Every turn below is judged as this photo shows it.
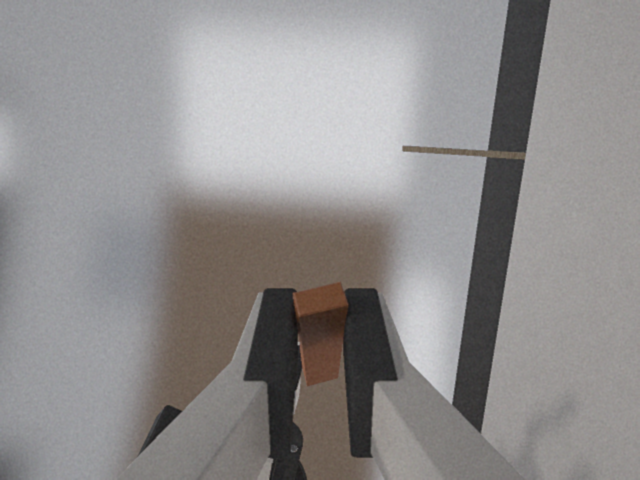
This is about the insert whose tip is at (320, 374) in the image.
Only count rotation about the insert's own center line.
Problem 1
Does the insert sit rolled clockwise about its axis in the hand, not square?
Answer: No

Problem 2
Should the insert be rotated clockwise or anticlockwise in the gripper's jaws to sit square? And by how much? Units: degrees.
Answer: Clockwise, 14.6°
